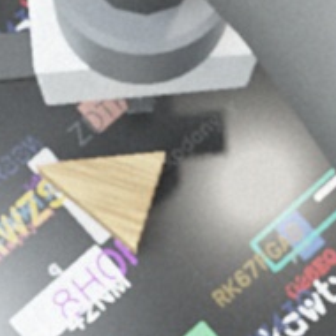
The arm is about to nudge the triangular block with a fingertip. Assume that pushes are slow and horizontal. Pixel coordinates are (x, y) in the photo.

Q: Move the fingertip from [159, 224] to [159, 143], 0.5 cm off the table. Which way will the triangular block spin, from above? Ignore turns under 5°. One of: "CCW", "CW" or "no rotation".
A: CCW
